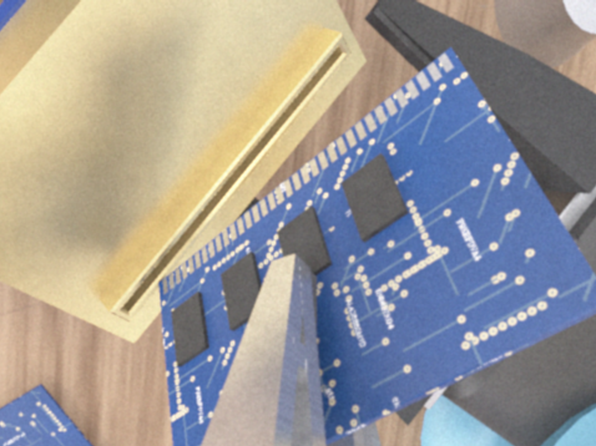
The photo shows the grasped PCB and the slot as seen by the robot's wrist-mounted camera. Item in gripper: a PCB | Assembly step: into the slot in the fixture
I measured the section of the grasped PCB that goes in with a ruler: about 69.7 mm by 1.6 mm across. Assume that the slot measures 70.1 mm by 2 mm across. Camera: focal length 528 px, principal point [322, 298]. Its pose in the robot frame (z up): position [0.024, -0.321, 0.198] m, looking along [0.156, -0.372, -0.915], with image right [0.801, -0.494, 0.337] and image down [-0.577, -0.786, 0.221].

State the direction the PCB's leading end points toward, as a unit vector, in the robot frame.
[0.37, 0.56, -0.74]
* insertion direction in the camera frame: [-0.64, -0.48, 0.60]
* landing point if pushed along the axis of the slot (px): [230, 153]
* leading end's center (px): [284, 185]
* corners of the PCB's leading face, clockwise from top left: [162, 278], [442, 52], [447, 59], [168, 281]
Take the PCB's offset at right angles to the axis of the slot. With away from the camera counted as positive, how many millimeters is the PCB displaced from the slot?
-4 mm
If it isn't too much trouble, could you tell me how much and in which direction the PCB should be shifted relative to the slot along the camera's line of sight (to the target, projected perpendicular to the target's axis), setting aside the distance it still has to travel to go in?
4 mm away from the camera
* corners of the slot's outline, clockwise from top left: [337, 49], [341, 57], [132, 309], [125, 305]
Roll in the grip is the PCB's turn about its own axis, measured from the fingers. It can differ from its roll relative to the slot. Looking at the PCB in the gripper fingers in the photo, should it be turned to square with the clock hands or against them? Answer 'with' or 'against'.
with
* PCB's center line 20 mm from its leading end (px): [308, 274]
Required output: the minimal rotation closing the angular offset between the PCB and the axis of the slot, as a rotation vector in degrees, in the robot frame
[-9, 25, 15]
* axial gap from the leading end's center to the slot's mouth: 18 mm
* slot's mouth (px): [235, 178]
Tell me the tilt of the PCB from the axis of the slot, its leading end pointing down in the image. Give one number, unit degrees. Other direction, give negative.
-30
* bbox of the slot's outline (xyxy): [125, 49, 341, 309]
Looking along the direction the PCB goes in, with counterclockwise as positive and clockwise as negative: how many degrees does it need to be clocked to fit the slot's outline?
-12°
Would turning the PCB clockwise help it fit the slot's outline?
Yes.
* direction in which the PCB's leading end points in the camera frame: [-0.23, -0.82, 0.52]
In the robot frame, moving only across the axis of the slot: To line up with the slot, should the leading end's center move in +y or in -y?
-y
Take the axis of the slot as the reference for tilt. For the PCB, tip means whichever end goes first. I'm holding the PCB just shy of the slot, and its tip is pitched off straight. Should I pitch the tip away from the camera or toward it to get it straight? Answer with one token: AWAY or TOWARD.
TOWARD
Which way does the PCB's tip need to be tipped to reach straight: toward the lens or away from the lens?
Toward the lens, by 6°.
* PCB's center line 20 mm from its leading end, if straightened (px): [360, 230]
